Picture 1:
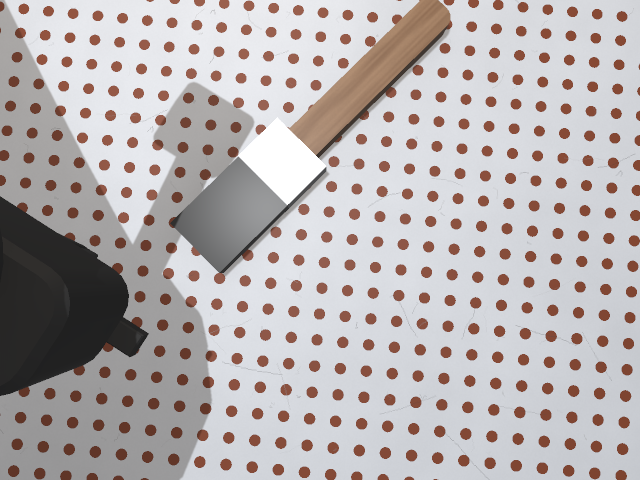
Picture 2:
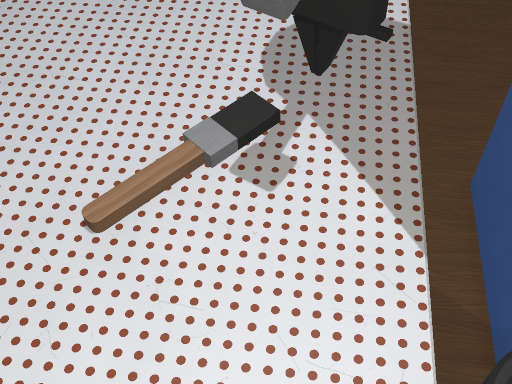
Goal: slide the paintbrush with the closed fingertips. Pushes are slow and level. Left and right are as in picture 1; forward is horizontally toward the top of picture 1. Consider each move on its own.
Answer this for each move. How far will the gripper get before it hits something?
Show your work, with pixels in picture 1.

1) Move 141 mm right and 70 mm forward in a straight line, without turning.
Path of the gripper's tip: (80, 265) to (412, 103)
Height above the table: 35 mm to 35 mm
Nothing is in the way.
Answer: All the way

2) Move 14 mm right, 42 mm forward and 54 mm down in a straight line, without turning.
Path of the gripper's tip: (80, 265) to (155, 188)
Height above the table: 35 mm to -19 mm
After 46 mm, a finger hits the table at (143, 198).
Answer: About 46 mm

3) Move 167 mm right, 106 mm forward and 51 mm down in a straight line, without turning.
Path of the gripper's tip: (80, 265) to (442, 67)
Height above the table: 35 mm to -16 mm
After 90 mm, a finger hits the paintbrush at (254, 172).
Answer: About 90 mm

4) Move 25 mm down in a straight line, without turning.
Path of the gripper's tip: (80, 265) to (105, 266)
Height above the table: 35 mm to 10 mm
Nothing is in the way.
Answer: All the way

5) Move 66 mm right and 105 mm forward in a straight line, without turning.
Path of the gripper's tip: (80, 265) to (239, 23)
Height above the table: 35 mm to 35 mm
Nothing is in the way.
Answer: All the way
